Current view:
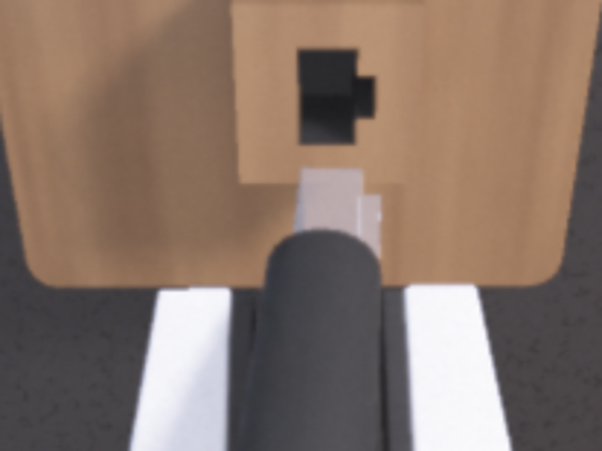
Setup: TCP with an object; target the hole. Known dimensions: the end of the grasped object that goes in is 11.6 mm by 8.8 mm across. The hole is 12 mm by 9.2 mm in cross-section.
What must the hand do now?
Swing the object's tail end 4° right and 6° toward the camera, pivoting on its tip. Move the object 8.9 mm toward the camera. Then push it straight in.
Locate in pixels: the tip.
(332, 210)
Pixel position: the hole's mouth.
(327, 98)
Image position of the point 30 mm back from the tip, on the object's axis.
(314, 394)
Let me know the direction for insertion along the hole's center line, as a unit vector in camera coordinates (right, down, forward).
[-0.02, -0.61, 0.79]
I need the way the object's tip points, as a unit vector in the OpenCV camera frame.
[0.06, -0.69, 0.72]
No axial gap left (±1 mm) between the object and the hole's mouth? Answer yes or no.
No
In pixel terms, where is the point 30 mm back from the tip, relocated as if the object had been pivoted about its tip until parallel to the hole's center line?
(338, 370)
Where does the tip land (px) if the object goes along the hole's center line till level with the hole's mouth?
(330, 167)
